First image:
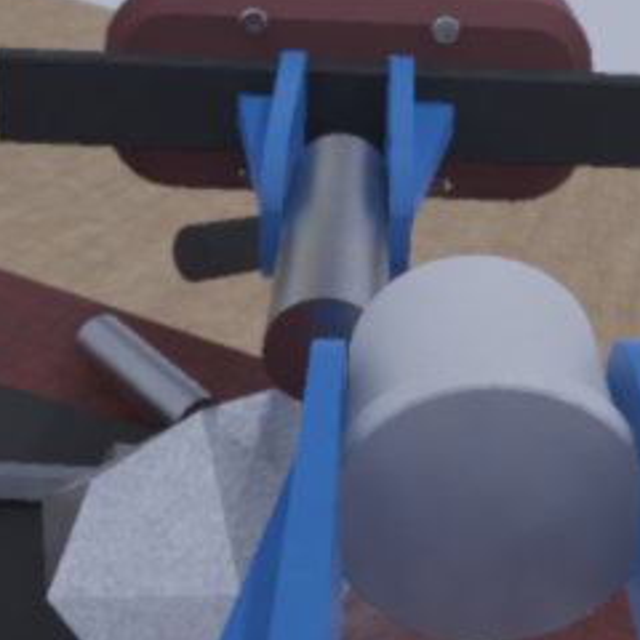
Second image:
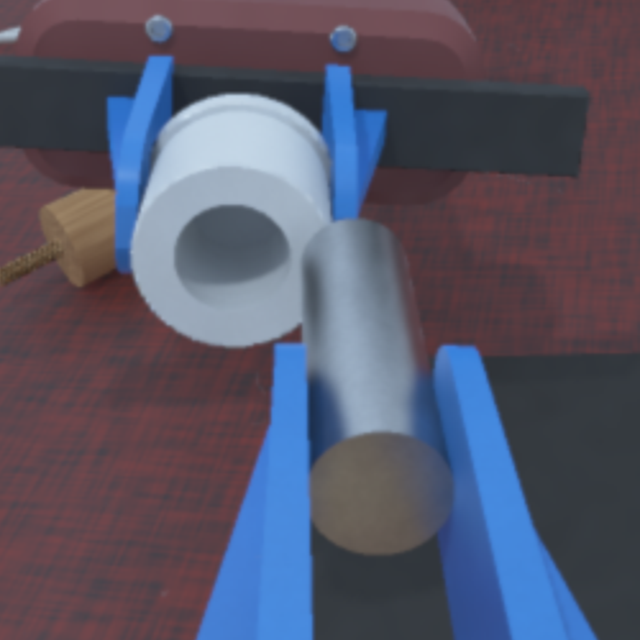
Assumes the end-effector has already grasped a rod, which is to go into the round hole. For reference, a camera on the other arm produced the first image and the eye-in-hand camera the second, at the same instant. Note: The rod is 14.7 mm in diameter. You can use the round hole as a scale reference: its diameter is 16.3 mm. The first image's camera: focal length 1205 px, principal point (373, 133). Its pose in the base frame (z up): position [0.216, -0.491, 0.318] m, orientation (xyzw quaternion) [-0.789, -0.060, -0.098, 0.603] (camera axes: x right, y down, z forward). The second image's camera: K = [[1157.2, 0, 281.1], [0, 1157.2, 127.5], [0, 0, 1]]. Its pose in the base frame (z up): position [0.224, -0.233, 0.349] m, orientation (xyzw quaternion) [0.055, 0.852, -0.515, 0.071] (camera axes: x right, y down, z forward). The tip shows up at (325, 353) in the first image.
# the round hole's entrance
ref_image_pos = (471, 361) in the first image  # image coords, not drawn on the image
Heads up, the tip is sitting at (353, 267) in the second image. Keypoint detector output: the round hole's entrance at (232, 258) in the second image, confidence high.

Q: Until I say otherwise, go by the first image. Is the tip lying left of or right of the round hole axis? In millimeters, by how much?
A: 17 mm left
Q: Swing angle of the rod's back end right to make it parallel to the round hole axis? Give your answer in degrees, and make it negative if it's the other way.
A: 0
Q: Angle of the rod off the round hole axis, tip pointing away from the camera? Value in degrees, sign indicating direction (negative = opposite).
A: -1
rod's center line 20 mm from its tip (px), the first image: (332, 268)
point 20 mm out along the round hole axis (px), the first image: (461, 271)
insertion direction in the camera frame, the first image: [-0.01, 0.40, -0.92]
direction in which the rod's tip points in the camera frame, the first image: [-0.01, 0.38, -0.92]
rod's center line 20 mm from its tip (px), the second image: (362, 343)
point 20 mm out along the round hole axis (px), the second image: (224, 329)
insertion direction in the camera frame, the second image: [0.01, -0.33, 0.94]
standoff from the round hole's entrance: 1 mm
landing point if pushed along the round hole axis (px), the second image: (353, 263)
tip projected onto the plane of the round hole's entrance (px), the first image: (325, 359)
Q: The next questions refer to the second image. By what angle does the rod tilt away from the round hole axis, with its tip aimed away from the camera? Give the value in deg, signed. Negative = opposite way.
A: -1
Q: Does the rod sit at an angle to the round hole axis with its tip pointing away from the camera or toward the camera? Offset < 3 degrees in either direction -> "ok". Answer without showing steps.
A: ok
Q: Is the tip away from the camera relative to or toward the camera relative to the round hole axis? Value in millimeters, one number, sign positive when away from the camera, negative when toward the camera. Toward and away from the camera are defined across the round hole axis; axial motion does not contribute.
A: 1
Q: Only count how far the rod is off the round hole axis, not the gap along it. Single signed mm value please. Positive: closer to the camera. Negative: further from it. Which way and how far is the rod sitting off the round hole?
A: -1
